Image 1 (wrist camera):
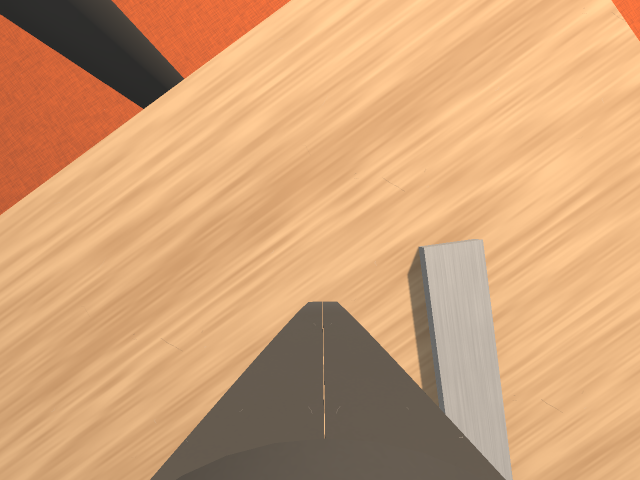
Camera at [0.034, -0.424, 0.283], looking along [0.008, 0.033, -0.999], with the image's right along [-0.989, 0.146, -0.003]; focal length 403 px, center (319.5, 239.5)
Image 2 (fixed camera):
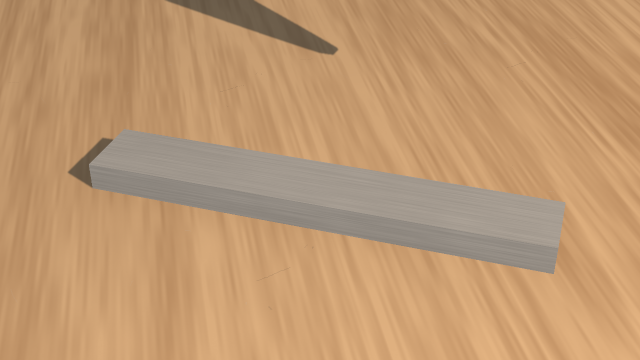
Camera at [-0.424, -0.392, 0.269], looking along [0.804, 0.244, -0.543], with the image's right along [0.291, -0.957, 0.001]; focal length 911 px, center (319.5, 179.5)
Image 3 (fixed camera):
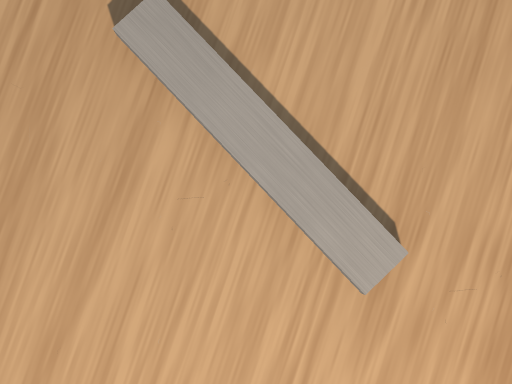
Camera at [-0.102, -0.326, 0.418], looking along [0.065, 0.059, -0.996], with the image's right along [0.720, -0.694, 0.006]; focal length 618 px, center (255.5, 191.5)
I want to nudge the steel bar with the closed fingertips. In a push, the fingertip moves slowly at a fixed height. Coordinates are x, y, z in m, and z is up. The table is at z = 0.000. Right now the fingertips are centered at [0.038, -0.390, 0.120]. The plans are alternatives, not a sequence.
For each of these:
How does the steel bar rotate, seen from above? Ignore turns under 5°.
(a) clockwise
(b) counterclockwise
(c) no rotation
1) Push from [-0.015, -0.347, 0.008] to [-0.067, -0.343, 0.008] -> a
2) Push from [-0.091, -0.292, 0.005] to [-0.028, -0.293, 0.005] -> b
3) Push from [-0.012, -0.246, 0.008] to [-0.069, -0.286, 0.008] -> b
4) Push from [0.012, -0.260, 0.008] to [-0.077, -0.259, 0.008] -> b
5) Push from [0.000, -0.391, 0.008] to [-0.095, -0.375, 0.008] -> a
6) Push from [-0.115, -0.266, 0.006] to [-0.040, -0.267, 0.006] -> a
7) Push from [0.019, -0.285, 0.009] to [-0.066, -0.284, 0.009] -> a
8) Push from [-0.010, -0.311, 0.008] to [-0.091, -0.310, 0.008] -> a
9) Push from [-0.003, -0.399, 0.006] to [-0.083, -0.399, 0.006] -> a
